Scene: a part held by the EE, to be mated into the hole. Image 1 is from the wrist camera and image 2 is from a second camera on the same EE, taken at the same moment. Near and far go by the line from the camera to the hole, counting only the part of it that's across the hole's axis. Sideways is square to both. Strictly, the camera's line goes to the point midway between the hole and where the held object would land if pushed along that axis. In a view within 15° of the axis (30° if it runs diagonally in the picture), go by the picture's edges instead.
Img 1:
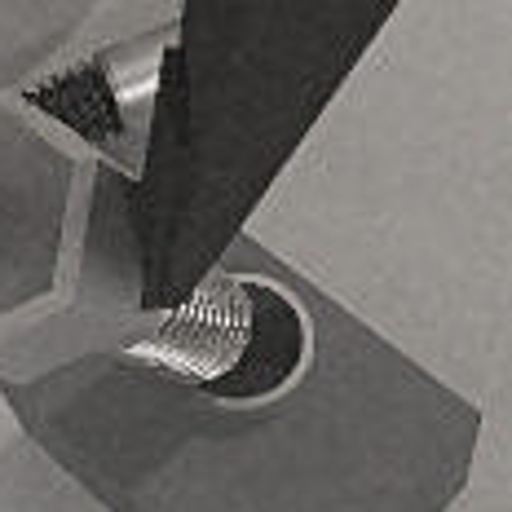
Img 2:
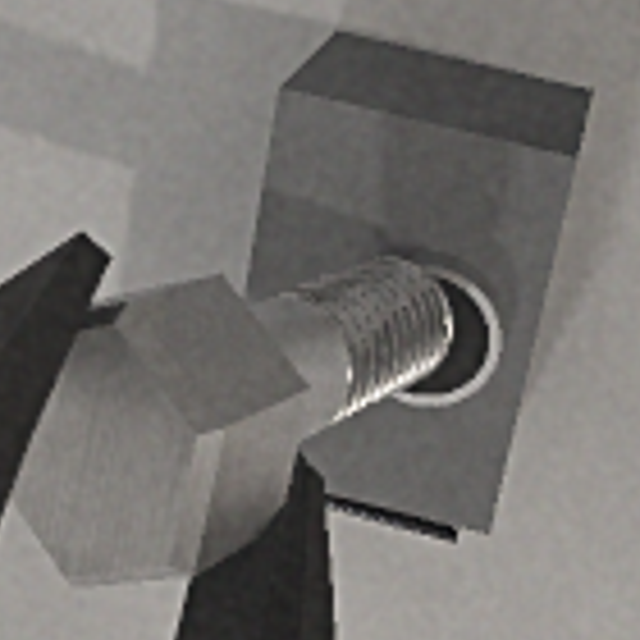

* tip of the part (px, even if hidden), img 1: (198, 325)
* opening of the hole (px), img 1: (238, 339)
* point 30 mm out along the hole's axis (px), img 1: (224, 261)
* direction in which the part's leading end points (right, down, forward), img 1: [0.52, 0.23, 0.82]
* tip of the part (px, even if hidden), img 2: (399, 318)
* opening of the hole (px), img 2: (424, 336)
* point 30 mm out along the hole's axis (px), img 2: (386, 429)
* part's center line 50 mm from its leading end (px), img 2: (198, 405)
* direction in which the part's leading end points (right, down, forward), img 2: [0.44, -0.07, 0.90]
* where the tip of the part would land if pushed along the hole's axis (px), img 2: (405, 303)
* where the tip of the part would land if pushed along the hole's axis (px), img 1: (201, 338)
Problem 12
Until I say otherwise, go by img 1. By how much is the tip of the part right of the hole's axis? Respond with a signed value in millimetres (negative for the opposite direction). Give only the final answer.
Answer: -6
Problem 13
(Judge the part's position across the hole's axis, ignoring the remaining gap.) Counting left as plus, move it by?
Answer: -6 mm
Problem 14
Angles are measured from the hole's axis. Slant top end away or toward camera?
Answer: away
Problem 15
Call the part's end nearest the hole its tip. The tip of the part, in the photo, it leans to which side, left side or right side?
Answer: right
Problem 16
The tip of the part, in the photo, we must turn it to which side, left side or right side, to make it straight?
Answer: left
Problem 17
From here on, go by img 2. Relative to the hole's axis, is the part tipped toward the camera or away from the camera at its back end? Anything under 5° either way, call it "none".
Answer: none
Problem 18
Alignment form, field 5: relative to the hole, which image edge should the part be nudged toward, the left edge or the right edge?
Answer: Right edge
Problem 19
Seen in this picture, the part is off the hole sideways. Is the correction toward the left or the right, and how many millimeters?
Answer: Toward the right, 5 mm
